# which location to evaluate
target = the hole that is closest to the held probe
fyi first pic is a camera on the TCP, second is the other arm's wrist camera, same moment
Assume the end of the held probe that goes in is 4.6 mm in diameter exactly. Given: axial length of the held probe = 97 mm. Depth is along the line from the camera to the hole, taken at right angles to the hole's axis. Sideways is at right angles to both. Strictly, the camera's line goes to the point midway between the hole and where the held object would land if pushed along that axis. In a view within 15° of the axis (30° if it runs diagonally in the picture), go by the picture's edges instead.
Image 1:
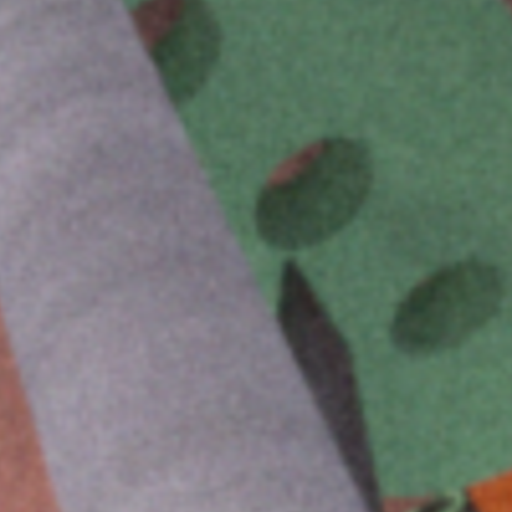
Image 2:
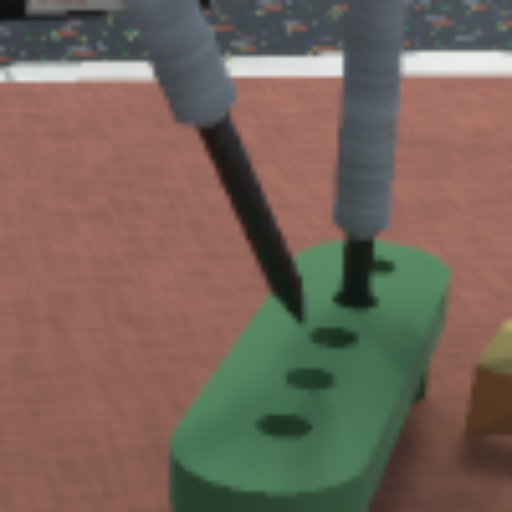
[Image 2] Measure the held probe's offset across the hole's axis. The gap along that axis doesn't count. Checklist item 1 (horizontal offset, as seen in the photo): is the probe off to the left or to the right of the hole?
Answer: Left
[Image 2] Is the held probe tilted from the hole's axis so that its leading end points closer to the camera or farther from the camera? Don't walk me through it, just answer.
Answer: Farther
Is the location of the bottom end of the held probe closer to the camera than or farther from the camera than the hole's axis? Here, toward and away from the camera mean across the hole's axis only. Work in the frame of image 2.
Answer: Farther
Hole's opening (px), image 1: [313, 195]
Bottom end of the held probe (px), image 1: [288, 259]
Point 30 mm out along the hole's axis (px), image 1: [482, 502]
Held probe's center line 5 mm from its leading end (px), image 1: [303, 335]
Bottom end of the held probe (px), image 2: [303, 323]
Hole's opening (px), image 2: [310, 379]
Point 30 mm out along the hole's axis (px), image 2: [323, 173]
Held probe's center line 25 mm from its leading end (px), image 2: [240, 183]
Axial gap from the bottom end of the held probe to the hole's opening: 6.9 mm
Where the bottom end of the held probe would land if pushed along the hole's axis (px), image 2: [300, 368]
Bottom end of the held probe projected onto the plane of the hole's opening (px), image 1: [257, 199]
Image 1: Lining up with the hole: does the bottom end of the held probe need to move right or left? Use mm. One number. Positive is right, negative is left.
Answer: 2.8
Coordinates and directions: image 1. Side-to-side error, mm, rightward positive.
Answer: -2.8 mm
